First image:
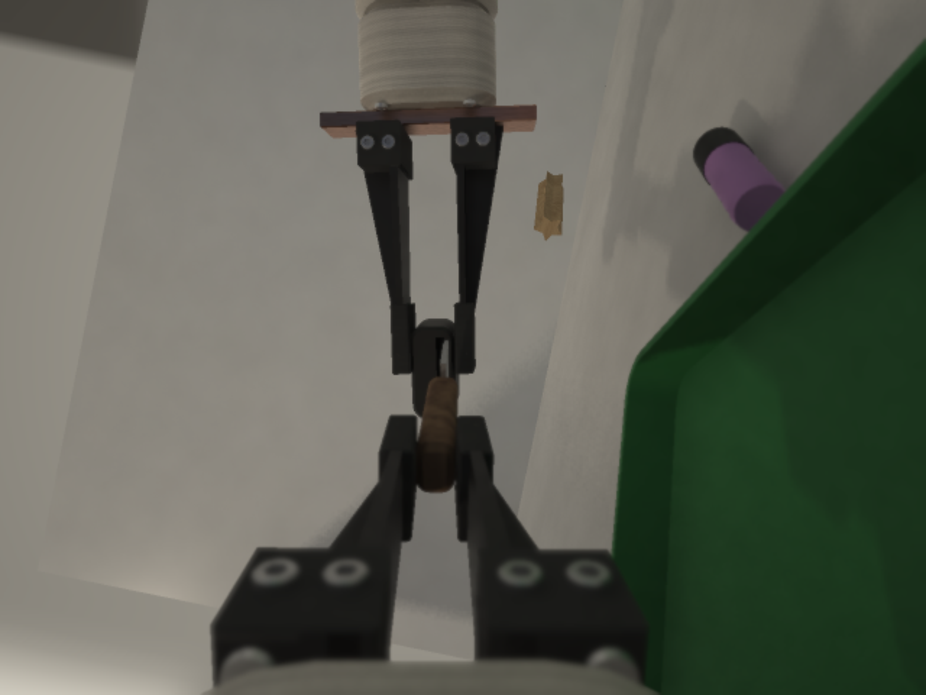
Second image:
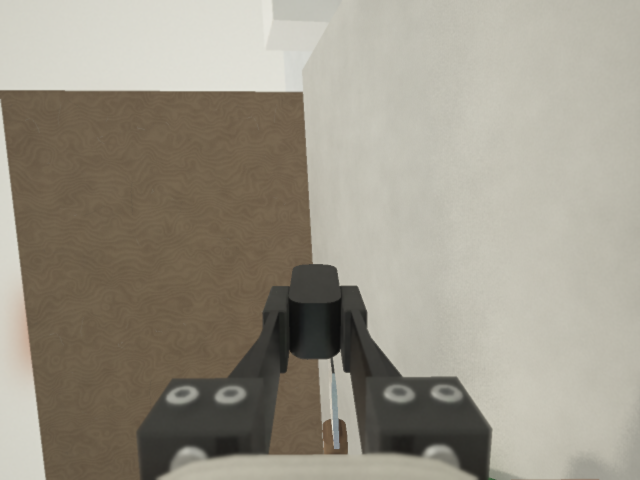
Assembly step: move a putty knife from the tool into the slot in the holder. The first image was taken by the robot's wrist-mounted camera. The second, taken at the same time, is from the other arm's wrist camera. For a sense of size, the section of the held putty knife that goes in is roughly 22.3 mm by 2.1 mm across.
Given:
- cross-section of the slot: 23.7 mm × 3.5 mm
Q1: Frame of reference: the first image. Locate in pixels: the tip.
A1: x=446, y=366
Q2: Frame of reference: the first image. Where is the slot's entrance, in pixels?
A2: x=440, y=365
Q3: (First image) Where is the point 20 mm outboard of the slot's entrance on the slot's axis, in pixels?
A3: x=435, y=378
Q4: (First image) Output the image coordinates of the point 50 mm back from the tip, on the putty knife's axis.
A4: x=441, y=411
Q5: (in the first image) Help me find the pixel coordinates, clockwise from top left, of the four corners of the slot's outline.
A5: x=435, y=337, x=444, y=337, x=445, y=393, x=437, y=394
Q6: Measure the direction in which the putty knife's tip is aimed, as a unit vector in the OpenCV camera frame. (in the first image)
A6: [0.01, -0.25, 0.97]
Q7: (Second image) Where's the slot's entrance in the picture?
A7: x=323, y=338
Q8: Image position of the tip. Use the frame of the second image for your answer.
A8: x=331, y=355
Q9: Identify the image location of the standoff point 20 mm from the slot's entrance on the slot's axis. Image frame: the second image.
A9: x=323, y=383
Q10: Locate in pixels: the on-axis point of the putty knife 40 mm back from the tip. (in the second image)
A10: x=335, y=438
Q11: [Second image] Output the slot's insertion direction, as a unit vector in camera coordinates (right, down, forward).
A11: [0.00, -0.96, -0.27]
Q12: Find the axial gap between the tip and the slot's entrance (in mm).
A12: 6.8 mm
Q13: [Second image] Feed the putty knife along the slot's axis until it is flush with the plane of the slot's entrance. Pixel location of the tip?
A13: x=331, y=340
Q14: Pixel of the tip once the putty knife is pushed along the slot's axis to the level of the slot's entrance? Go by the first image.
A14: x=448, y=362
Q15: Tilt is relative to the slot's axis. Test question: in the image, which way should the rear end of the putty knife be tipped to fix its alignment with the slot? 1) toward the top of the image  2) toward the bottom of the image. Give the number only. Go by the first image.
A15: 1
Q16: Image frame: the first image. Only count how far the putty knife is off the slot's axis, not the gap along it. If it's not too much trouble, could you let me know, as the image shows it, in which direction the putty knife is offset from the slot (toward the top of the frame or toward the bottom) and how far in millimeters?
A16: Toward the top of the frame, 1.3 mm
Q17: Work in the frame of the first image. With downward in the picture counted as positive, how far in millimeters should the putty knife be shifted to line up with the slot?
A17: +1.3 mm
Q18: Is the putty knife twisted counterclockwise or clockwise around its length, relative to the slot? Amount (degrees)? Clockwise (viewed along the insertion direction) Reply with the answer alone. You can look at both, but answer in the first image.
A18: Clockwise, 1.7°
